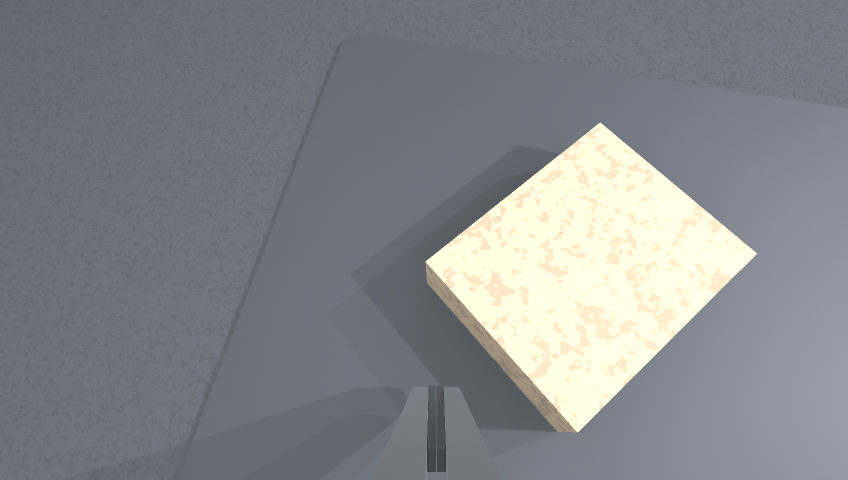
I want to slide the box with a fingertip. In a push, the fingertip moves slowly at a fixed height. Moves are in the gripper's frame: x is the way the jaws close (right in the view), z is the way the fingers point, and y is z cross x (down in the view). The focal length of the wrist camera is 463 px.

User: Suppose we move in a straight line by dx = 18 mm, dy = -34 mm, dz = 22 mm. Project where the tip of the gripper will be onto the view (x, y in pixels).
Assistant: [483, 281]

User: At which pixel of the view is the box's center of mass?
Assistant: [579, 269]

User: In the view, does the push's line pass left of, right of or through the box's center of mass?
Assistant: Left of it

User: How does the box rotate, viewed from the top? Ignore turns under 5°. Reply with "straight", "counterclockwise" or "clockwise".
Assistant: clockwise

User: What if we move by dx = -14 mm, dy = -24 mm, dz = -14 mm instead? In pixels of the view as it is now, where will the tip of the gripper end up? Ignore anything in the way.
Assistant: [390, 345]

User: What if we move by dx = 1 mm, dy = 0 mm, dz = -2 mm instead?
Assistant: [440, 398]

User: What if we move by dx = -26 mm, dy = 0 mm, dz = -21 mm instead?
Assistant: [351, 430]
